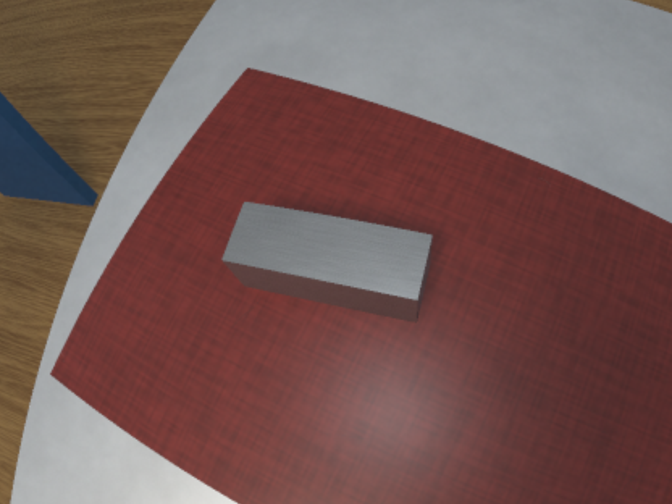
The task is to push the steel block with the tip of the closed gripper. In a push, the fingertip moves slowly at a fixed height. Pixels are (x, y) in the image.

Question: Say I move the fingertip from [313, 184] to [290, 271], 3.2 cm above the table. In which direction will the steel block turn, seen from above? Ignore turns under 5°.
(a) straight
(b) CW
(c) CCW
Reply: c
